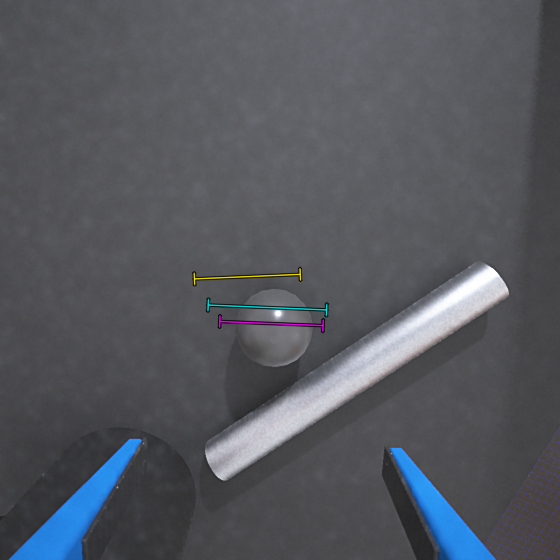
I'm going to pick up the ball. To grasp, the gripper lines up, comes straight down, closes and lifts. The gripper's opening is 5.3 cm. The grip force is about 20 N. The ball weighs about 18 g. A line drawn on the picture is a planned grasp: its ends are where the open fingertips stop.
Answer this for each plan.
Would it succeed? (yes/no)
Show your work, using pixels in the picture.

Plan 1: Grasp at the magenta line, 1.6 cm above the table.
Open fingertips: (219, 321) and (323, 325)
Way in: clear.
The fingers overlap it by 2.3 cm from their tips.
Width at the pads: 3.8 cm
Once gripped, the pads press on it head-on.
Weight: about 18 g
Center of mass: (274, 327), 0.1 cm horizontally from the middle of where it's gripped
The pads can hold that.
Answer: yes
